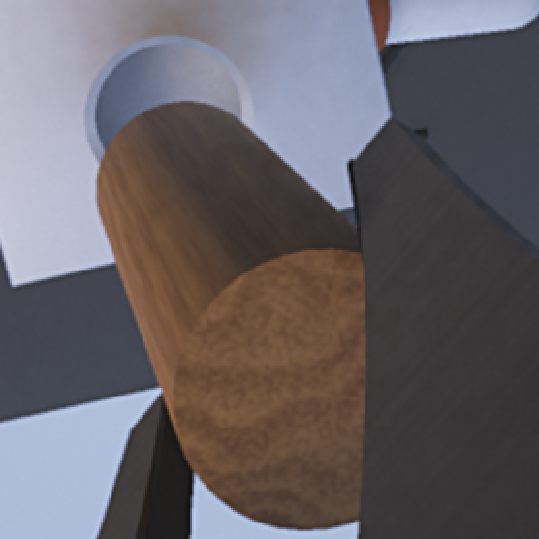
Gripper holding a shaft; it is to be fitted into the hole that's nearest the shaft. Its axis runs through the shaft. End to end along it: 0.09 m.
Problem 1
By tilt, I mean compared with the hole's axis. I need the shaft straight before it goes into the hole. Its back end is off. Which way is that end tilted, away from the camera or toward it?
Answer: Toward the camera.
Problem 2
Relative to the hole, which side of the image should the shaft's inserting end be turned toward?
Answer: Right
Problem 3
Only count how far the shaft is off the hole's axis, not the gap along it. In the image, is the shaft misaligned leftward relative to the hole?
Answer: No
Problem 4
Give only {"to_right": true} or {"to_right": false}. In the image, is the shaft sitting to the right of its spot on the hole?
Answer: {"to_right": true}
